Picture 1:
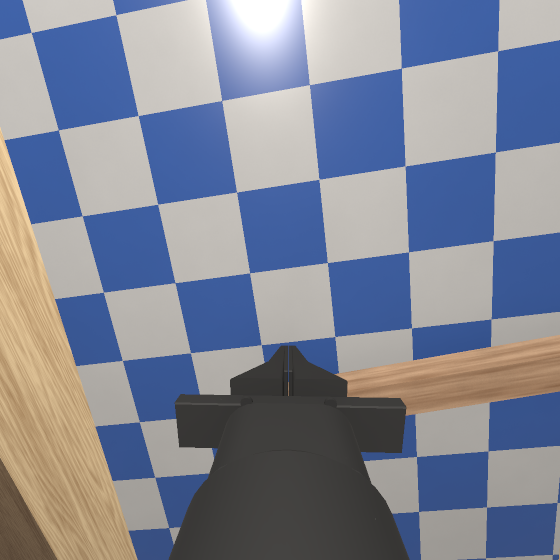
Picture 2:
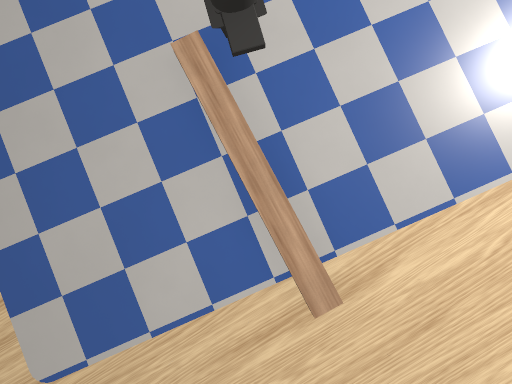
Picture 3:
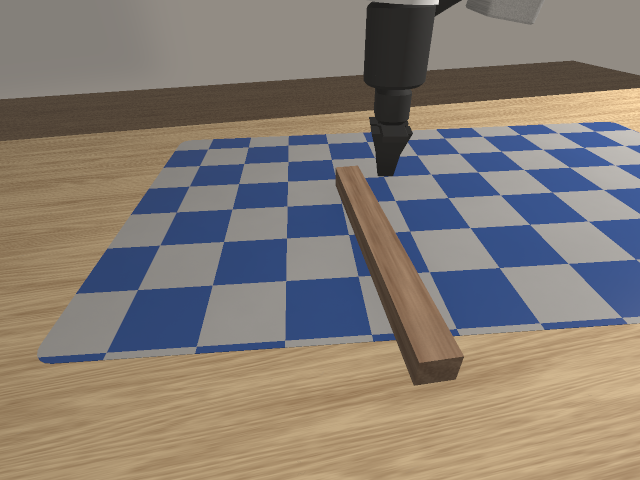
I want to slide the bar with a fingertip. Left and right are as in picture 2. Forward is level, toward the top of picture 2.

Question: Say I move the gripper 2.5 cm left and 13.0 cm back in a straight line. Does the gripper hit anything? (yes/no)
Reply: yes
